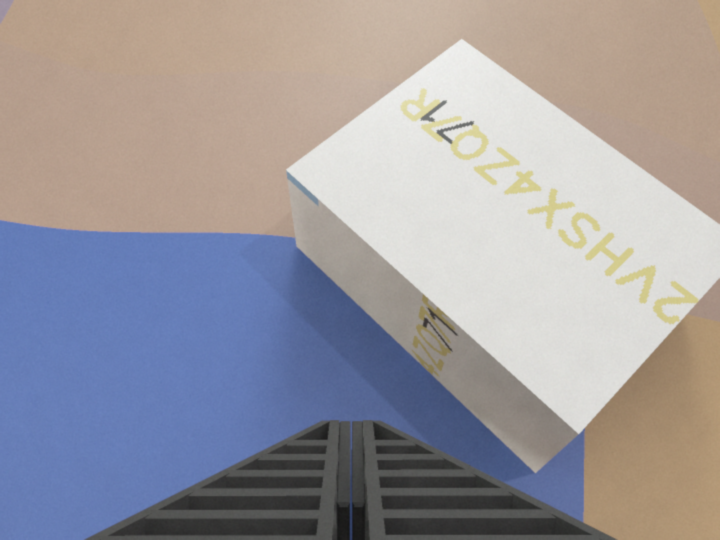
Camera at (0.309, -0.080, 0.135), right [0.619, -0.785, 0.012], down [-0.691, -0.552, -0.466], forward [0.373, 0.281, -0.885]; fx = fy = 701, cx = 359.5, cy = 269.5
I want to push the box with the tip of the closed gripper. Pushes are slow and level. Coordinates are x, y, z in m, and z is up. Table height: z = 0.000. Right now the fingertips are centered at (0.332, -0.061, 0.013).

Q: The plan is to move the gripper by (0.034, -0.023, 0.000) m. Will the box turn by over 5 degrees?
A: Yes

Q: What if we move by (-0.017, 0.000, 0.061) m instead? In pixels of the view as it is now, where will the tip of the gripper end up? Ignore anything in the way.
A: (232, 430)

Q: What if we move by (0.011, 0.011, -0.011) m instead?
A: (344, 384)

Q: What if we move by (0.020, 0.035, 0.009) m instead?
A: (268, 238)
